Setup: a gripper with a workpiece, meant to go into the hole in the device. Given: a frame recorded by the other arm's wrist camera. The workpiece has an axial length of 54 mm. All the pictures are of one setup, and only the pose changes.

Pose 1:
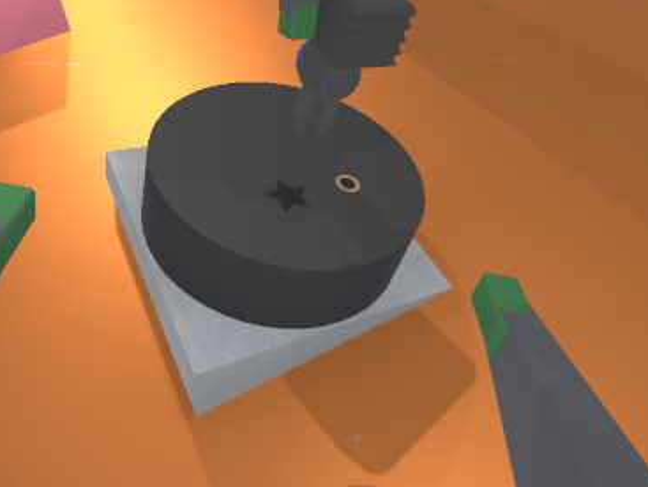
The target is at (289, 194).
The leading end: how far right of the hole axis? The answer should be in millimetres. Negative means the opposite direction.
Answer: 0.0
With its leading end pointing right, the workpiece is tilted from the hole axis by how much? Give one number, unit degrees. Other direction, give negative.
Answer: 0
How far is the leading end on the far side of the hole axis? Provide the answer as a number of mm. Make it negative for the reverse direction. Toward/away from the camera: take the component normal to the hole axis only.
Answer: 0.0
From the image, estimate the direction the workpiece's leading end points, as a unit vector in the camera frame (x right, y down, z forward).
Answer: [-0.24, 0.77, 0.60]

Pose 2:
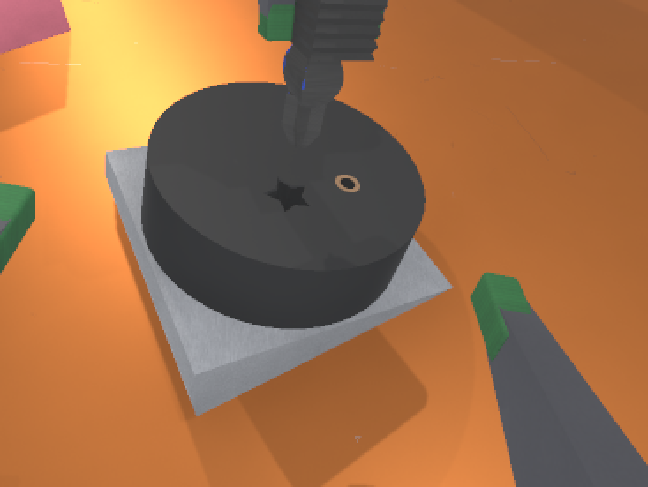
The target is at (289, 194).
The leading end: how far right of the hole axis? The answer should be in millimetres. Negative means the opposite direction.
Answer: -2.0
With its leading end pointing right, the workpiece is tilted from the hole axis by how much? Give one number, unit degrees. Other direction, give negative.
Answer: +5
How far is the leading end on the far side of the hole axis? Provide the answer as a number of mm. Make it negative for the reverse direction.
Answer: -2.4
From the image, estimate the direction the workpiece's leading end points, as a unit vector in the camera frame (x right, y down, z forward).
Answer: [-0.17, 0.85, 0.49]

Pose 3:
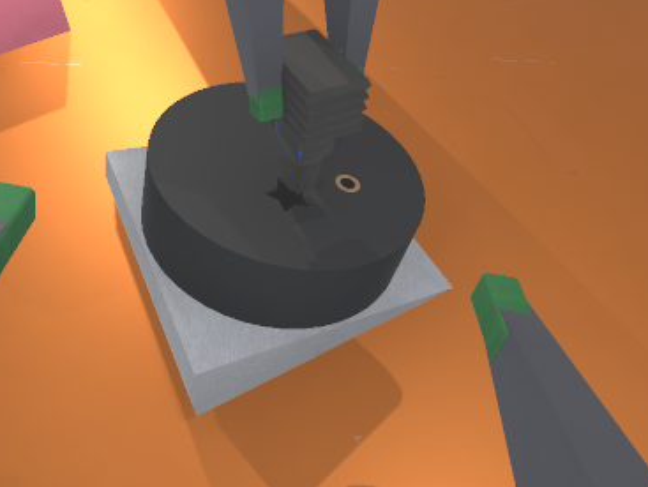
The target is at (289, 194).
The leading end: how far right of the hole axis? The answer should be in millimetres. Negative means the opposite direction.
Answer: +2.5
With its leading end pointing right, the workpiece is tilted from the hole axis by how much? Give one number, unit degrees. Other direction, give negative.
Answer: +8
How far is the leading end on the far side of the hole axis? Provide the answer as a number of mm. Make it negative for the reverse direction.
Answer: +1.4
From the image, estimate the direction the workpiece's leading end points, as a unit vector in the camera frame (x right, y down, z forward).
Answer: [-0.09, 0.75, 0.65]

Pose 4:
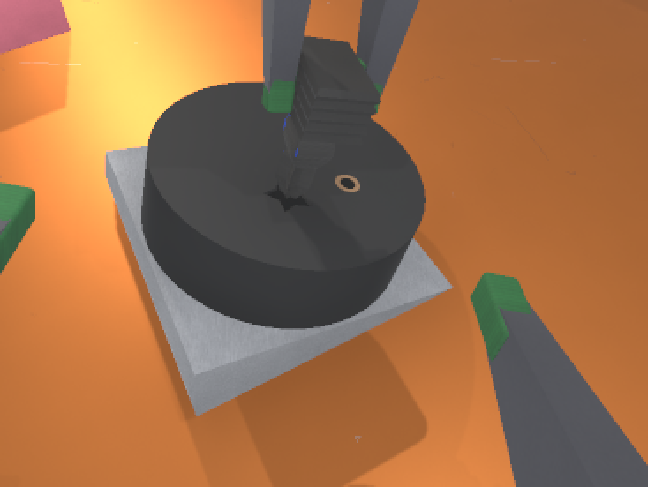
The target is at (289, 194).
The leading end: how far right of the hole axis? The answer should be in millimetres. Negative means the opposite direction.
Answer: -0.2
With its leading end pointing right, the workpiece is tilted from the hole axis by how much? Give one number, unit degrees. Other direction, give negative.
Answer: -2
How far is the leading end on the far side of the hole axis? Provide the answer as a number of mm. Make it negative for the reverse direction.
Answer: +0.1
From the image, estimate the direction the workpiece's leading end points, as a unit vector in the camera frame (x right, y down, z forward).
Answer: [-0.27, 0.77, 0.58]

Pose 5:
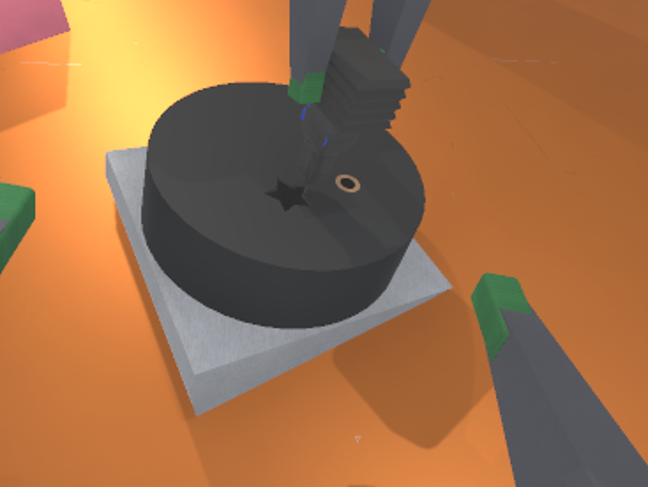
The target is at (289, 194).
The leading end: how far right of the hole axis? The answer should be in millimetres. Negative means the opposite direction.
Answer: +4.7
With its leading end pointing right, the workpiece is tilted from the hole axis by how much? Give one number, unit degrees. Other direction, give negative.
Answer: -3
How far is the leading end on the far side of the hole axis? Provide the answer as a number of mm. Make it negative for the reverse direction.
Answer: +6.8
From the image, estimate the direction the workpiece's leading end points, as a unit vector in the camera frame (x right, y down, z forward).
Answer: [-0.29, 0.76, 0.59]

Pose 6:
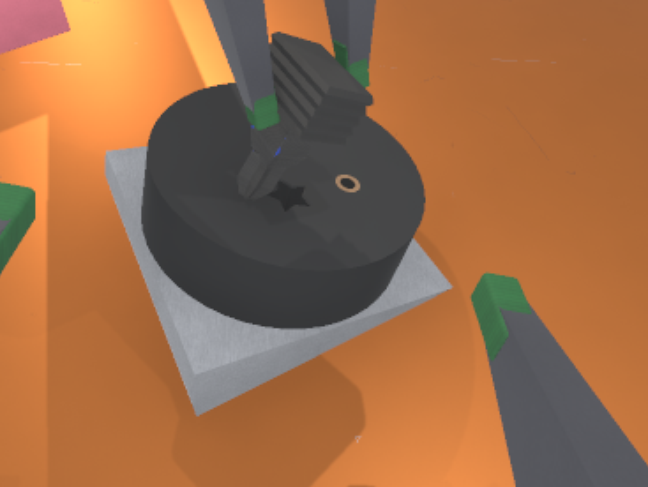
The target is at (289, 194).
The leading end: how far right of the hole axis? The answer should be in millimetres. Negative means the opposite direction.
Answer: -14.3
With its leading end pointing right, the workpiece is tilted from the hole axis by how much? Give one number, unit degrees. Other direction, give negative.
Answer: -14
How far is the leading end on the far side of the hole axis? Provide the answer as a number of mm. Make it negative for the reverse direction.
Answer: -7.4
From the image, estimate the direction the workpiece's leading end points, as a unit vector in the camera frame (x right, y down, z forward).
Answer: [-0.48, 0.77, 0.41]

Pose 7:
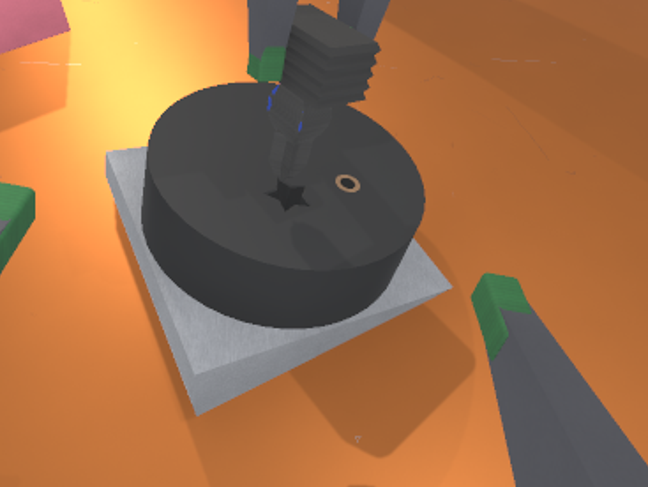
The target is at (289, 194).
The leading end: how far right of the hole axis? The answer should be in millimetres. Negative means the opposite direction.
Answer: -3.8
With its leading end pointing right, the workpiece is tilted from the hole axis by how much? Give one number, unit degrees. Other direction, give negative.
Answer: +2
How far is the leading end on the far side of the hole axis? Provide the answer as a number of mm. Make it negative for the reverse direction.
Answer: -4.5
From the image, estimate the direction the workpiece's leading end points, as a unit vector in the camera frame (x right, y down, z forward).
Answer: [-0.21, 0.84, 0.51]

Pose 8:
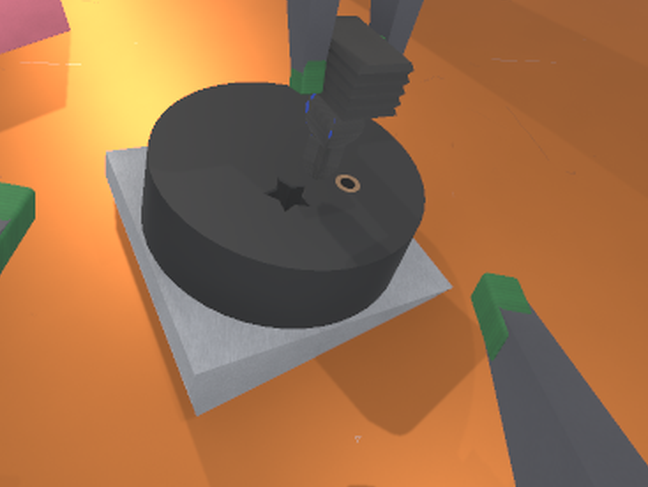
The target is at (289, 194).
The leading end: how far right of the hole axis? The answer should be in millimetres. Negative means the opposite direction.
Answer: +6.8
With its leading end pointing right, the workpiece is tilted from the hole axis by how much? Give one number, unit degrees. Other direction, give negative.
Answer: +1
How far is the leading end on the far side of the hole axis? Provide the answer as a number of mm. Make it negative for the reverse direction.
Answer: +5.6
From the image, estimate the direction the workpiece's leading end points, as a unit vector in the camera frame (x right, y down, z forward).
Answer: [-0.23, 0.79, 0.57]
